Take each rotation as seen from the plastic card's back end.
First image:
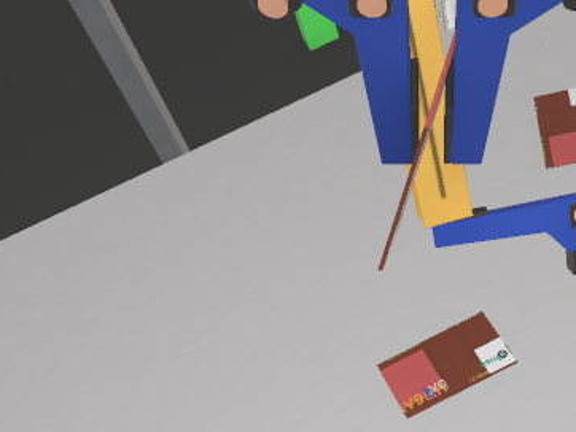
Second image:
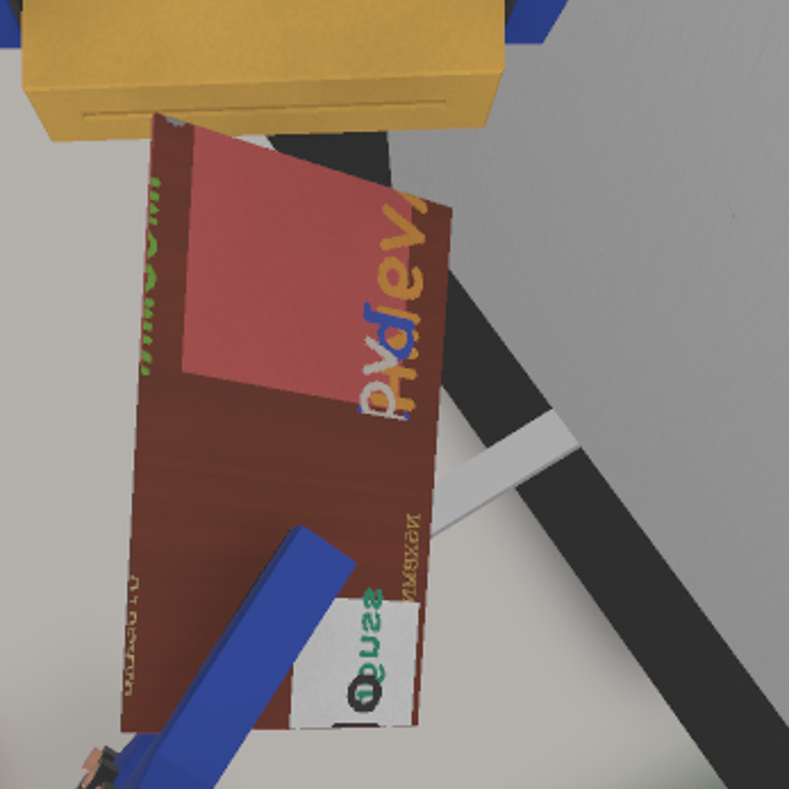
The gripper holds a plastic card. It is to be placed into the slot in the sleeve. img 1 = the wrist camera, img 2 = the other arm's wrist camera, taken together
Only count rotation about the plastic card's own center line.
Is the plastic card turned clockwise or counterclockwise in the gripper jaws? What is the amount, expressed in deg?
21° clockwise
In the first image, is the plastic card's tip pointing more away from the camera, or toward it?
away
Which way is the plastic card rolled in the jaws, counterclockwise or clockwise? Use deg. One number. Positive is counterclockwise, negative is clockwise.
-21
